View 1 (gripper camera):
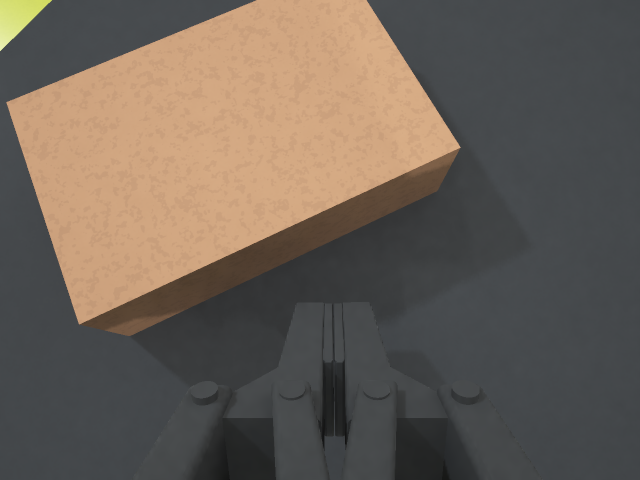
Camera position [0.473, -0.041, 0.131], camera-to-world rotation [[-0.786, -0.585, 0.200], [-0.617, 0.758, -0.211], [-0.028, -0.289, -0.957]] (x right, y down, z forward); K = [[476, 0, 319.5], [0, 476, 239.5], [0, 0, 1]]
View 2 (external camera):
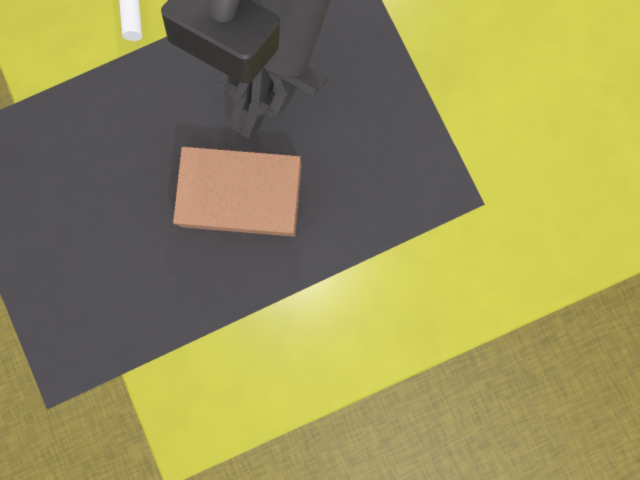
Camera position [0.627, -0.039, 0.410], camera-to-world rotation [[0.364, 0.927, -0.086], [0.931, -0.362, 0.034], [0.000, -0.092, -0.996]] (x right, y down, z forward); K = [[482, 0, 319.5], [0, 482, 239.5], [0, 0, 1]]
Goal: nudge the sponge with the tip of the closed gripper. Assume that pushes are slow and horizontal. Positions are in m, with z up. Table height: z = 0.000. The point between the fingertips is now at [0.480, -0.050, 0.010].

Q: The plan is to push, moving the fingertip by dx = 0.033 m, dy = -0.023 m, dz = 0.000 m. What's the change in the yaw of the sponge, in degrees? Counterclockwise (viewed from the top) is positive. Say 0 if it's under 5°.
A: 6

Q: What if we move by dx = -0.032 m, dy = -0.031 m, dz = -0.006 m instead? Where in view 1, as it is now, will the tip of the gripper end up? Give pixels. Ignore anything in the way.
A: [500, 320]

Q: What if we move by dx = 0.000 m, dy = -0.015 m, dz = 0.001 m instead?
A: [367, 288]
